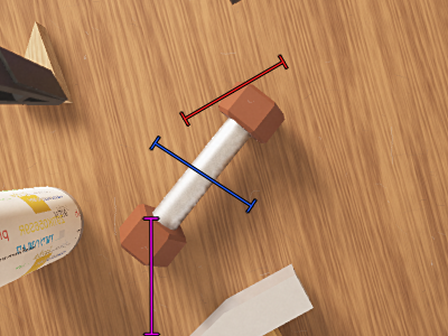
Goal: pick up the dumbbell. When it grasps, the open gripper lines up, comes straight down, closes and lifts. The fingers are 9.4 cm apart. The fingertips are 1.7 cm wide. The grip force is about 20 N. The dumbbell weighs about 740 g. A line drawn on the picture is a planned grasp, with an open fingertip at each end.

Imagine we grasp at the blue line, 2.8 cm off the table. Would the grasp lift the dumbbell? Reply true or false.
false
